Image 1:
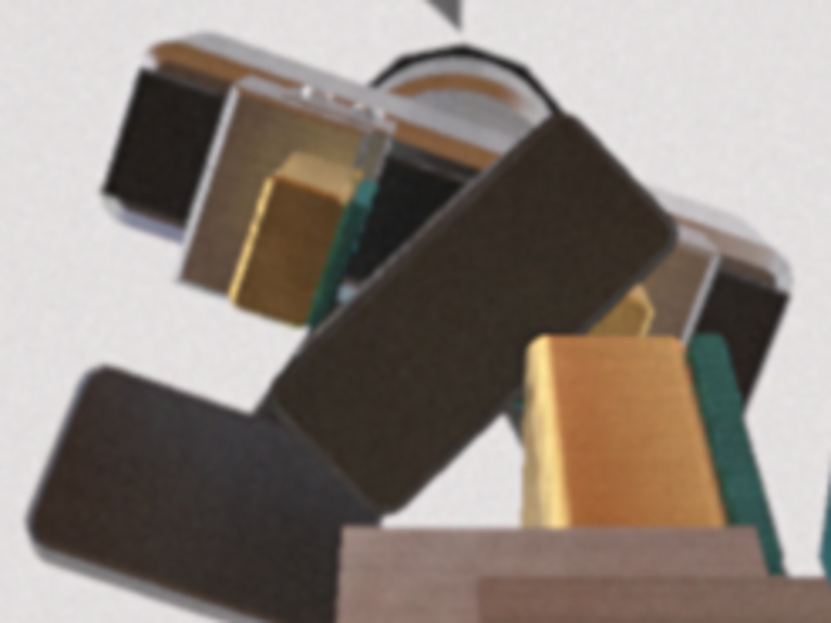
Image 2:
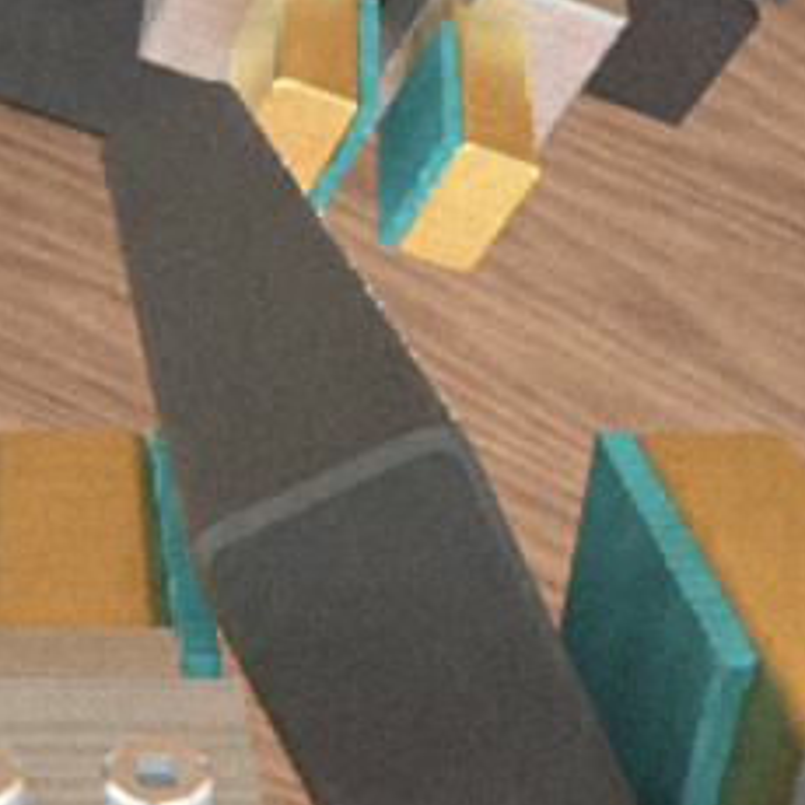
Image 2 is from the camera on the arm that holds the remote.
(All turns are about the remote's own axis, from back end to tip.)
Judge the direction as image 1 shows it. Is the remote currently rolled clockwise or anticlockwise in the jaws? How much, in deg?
27 deg clockwise
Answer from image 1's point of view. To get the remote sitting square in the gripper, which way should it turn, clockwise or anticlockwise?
Anticlockwise
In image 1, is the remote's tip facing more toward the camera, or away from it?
Toward
